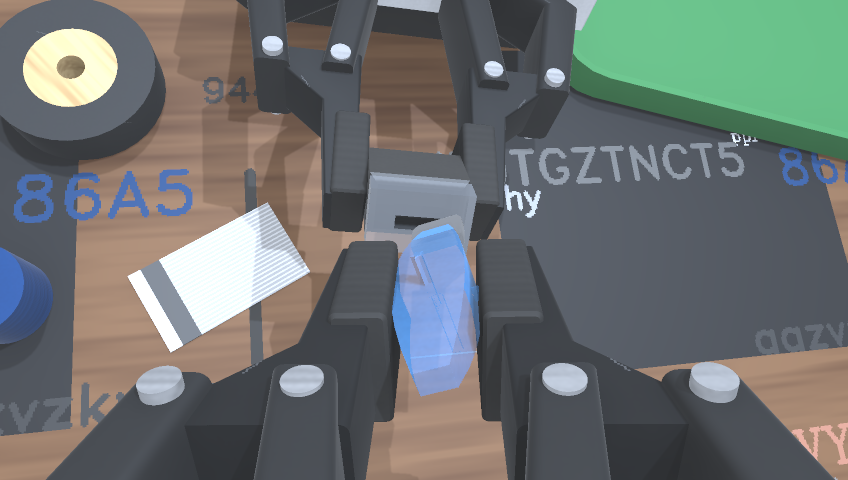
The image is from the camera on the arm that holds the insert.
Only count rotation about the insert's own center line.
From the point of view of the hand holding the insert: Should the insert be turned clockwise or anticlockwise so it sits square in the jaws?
Clockwise
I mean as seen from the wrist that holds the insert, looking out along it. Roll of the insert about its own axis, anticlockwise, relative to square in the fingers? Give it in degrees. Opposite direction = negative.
17.0
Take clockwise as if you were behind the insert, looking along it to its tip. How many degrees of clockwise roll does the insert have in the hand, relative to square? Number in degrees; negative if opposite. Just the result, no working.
-17.0
